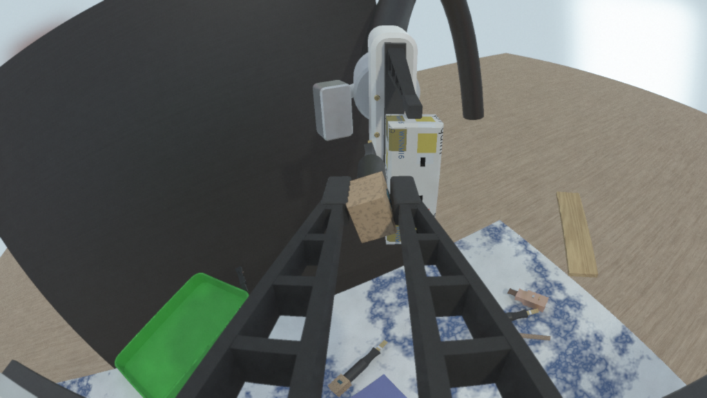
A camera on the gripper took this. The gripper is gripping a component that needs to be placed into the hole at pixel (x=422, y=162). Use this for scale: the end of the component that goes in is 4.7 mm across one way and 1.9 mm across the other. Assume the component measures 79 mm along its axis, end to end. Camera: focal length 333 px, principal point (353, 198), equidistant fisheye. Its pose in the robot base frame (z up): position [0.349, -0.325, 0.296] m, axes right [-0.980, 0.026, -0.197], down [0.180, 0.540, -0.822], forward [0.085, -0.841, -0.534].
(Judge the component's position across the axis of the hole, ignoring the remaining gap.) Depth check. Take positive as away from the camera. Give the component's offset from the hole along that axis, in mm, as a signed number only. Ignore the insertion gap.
-18
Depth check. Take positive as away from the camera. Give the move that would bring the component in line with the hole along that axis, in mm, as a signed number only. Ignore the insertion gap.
+18
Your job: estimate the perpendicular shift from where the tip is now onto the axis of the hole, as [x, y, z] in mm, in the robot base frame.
[-25.3, 1.6, -14.8]
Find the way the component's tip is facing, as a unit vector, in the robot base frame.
[-0.05, -0.99, -0.14]
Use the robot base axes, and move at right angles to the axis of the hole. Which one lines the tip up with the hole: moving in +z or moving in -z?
-z
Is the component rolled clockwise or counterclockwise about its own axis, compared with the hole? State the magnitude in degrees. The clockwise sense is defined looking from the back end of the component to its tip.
Unclear from this view: probably between 4 degrees counterclockwise and 33 degrees counterclockwise. I'd look again from closer, or from another side.
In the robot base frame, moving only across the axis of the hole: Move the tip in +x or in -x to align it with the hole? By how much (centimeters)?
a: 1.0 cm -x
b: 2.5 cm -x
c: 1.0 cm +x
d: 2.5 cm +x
b
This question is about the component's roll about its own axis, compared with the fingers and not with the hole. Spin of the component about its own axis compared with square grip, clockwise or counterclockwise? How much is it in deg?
Hard to tell from this view: somewhere between 9 degrees counterclockwise and 38 degrees counterclockwise. I'd look again from closer, or from another side.
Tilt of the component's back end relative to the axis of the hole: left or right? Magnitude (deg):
Left, 1 degree
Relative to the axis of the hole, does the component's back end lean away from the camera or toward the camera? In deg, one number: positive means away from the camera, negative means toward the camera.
-4
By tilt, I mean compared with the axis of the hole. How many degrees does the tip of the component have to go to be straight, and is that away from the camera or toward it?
4°, toward the camera
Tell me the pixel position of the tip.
(371, 144)
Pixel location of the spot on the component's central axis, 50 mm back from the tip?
(371, 182)
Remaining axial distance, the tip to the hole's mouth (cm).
0.0 cm
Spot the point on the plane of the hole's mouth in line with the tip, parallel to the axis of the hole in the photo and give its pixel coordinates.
(371, 144)
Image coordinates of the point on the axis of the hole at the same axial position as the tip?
(423, 162)
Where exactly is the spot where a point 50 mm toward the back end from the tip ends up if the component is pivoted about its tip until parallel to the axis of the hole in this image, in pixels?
(376, 189)
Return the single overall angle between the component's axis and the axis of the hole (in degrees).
4 degrees
